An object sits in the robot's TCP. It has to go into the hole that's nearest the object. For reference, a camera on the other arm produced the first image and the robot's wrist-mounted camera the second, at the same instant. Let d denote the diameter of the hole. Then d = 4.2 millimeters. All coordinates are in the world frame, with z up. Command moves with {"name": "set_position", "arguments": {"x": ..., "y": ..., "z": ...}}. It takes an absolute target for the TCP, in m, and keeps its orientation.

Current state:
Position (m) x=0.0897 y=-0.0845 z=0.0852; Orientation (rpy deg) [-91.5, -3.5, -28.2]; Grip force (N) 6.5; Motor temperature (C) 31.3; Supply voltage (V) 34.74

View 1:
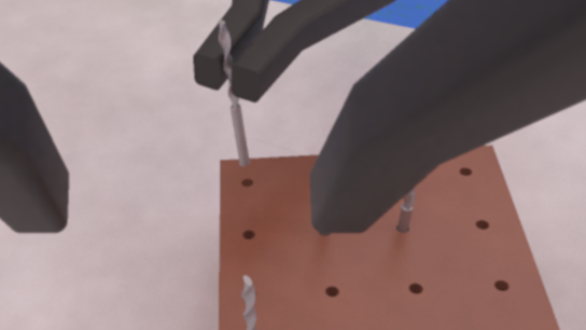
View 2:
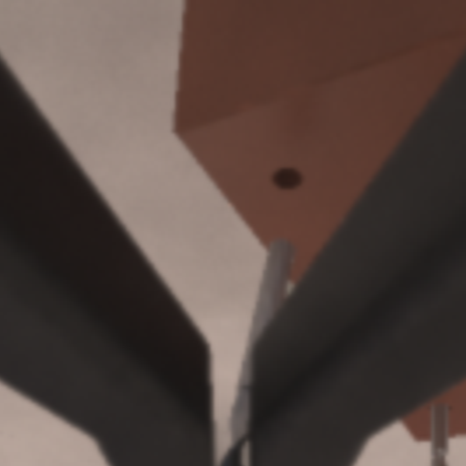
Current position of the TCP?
x=0.0897 y=-0.0845 z=0.0852
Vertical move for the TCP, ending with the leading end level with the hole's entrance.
{"name": "set_position", "arguments": {"x": 0.0897, "y": -0.0845, "z": 0.0758}}
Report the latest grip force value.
6.5 N
